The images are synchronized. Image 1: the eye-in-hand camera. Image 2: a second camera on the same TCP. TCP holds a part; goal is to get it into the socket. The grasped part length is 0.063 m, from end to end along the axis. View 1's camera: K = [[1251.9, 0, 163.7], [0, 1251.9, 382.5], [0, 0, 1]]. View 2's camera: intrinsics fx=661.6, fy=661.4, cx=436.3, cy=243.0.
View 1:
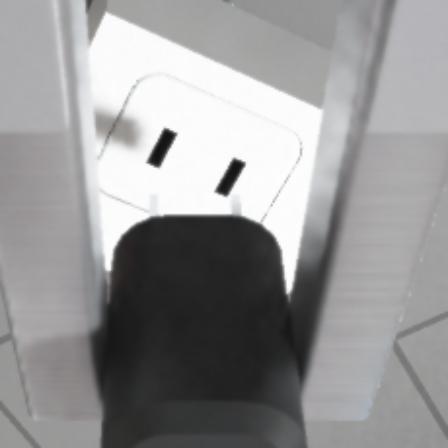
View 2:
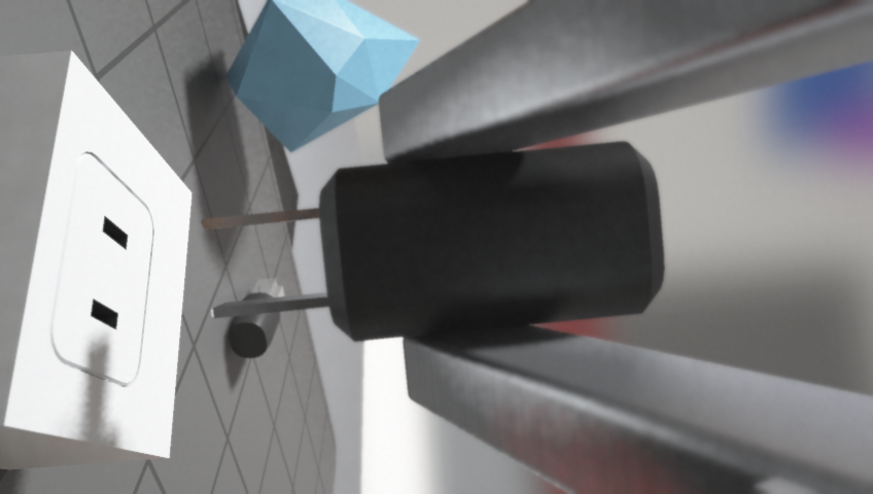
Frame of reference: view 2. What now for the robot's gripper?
Turn the part 25° clockwise, as seen from its rear end. Then slide it straight in.
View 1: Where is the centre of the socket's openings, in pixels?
[196, 163]
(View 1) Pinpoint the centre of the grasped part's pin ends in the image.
[194, 209]
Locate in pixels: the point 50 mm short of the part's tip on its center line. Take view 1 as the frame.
[201, 419]
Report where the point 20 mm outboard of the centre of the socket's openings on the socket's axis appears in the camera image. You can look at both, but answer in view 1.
[196, 225]
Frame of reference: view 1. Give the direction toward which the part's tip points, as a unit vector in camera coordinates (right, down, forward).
[0.00, -0.64, 0.77]
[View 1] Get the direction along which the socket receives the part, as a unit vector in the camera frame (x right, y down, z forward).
[0.02, -0.62, 0.78]
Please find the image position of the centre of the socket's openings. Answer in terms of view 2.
[110, 272]
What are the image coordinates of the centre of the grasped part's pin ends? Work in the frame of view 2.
[212, 267]
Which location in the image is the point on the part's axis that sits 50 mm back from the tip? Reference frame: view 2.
[552, 234]
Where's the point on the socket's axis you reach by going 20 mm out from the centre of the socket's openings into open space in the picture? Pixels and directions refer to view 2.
[246, 262]
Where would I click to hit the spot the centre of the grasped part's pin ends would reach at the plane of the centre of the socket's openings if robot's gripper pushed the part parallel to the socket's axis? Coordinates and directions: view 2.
[110, 275]
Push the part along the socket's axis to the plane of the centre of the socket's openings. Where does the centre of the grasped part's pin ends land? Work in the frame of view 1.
[194, 163]
